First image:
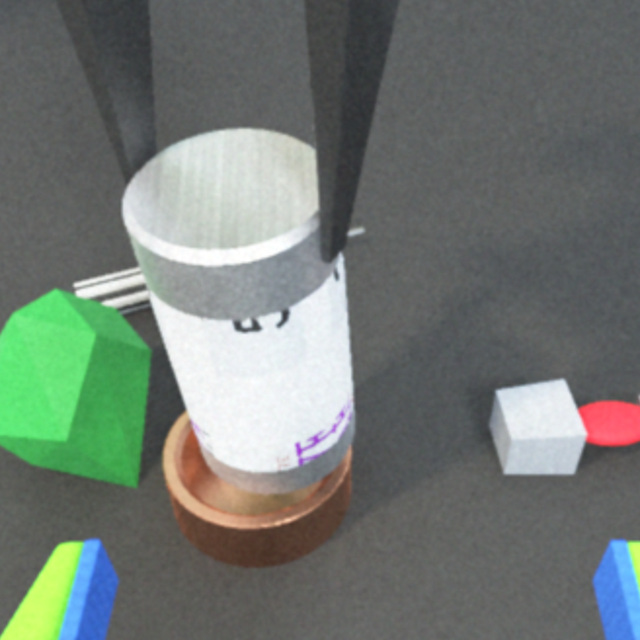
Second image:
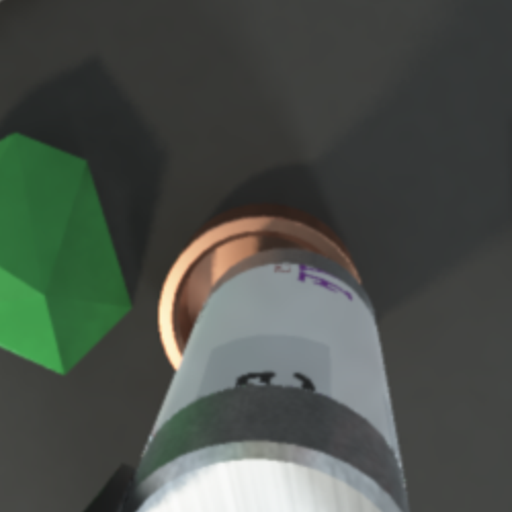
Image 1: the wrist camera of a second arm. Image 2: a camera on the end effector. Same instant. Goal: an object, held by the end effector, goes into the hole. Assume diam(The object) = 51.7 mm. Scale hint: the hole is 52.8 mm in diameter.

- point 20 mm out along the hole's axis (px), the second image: [260, 345]
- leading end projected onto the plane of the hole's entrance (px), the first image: [279, 447]
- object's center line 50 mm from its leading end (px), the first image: [257, 329]
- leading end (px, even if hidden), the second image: [287, 331]
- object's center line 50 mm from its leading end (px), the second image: [278, 419]
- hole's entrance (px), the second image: [262, 323]
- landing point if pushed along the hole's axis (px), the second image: [287, 321]
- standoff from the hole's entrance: 9 mm
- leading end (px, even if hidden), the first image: [278, 430]
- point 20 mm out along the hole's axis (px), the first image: [252, 408]

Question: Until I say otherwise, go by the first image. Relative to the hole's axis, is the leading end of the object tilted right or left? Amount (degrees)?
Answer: right, 3°

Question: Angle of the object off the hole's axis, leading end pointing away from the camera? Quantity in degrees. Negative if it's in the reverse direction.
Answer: 4

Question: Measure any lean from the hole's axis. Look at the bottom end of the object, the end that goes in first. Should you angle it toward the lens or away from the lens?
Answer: toward
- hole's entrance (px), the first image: [257, 447]

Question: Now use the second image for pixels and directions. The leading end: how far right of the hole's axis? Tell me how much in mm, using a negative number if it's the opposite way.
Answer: 8

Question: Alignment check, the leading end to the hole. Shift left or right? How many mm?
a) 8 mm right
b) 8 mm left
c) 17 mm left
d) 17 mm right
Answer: b
